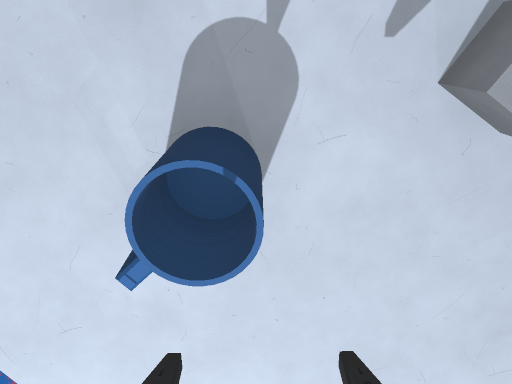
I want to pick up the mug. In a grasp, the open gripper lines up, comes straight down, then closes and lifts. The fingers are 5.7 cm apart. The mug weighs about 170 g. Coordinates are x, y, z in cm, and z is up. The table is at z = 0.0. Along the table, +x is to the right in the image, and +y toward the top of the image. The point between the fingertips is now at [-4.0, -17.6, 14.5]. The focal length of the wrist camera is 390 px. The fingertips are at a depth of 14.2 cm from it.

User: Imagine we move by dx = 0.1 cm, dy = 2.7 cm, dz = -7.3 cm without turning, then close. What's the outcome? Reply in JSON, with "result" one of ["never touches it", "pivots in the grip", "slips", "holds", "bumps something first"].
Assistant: {"result": "holds"}

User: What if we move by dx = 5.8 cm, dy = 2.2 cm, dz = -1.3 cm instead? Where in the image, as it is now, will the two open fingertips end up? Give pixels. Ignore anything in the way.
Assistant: [338, 286] and [490, 284]

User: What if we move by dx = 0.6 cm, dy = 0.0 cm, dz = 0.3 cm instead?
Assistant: [196, 366] and [356, 365]

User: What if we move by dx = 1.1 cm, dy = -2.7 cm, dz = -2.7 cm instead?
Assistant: [220, 362] and [346, 361]

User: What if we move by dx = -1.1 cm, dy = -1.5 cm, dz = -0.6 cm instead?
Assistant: [160, 378] and [305, 377]

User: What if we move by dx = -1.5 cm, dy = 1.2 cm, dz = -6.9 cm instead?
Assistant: [175, 241] and [285, 240]

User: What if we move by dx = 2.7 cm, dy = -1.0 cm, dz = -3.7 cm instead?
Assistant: [256, 316] and [380, 315]
